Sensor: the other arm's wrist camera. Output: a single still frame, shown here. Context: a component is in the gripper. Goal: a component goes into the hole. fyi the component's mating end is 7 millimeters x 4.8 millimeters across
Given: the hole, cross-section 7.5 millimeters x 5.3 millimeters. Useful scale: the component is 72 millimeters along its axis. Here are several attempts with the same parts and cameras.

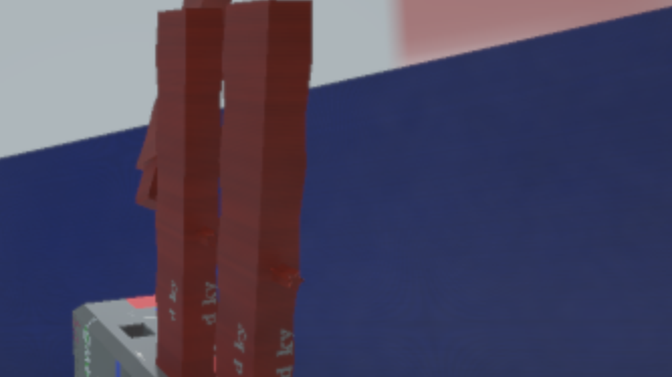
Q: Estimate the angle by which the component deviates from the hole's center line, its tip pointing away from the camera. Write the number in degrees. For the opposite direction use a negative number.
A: -29
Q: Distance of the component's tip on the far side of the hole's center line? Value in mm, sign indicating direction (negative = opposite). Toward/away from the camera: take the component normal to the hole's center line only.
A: 2.6
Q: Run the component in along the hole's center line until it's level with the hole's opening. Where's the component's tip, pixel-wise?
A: (151, 326)

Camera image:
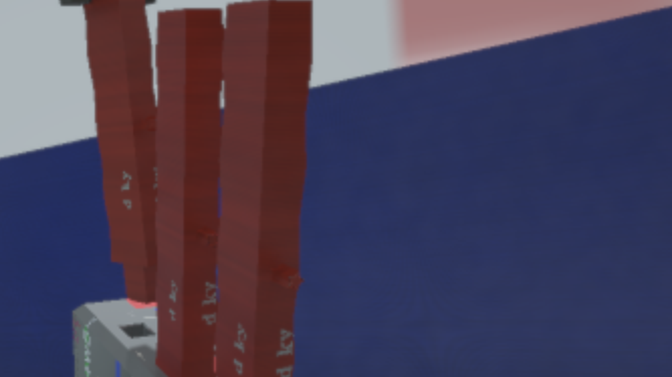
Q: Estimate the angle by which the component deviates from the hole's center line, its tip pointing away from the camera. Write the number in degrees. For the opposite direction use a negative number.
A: -4
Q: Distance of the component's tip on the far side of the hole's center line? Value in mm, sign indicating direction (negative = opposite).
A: 0.9
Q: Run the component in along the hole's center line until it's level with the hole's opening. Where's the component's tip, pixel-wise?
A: (146, 328)

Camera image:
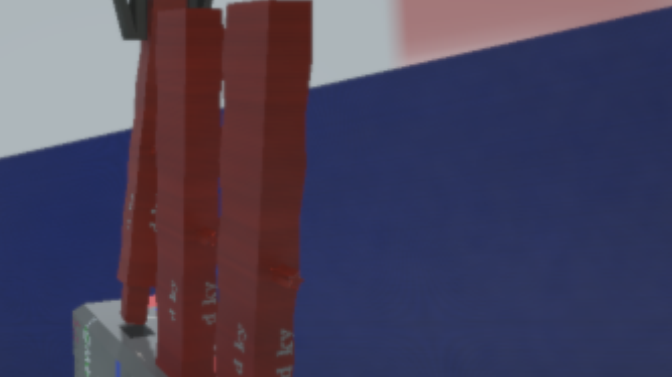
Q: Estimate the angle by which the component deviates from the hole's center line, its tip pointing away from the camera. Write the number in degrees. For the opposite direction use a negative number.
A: -10
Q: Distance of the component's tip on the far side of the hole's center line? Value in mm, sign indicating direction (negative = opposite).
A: 3.2
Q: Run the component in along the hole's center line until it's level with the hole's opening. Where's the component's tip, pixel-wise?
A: (133, 325)

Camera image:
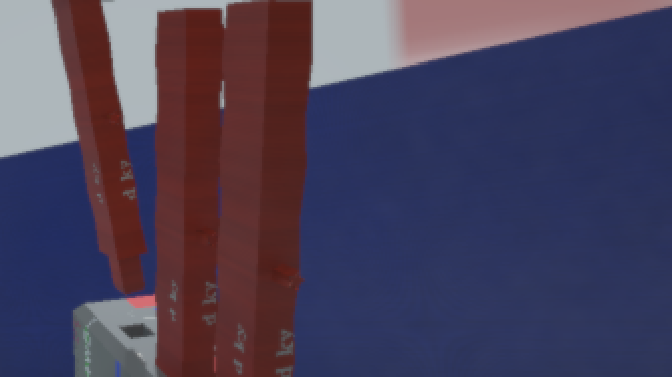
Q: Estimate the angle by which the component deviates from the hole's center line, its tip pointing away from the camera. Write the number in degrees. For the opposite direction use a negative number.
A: -1
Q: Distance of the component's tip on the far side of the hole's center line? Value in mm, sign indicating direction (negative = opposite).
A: 2.8
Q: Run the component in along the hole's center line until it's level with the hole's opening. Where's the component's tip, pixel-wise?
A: (130, 326)

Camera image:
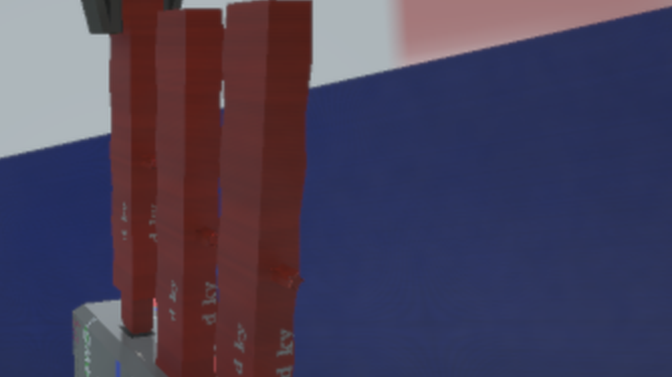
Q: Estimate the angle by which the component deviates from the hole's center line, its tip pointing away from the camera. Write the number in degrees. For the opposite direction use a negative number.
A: 0
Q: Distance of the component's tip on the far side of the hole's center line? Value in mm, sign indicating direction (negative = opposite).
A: 0.0
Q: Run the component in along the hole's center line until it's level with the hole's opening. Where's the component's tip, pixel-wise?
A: (137, 330)

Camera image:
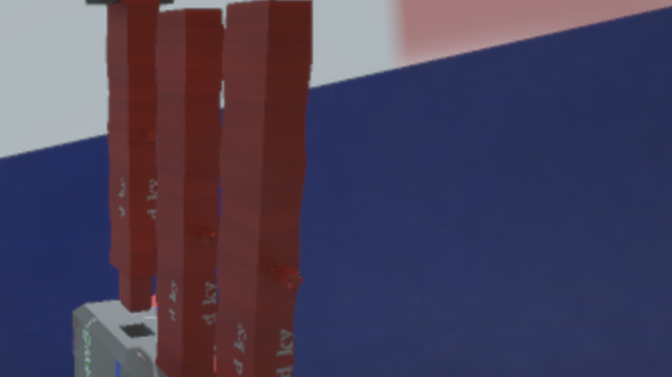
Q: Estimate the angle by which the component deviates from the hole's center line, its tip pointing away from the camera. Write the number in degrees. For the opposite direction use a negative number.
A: 0
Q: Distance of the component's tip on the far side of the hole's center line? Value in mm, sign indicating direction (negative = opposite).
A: -1.6
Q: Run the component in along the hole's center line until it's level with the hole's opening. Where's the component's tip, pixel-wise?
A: (135, 333)
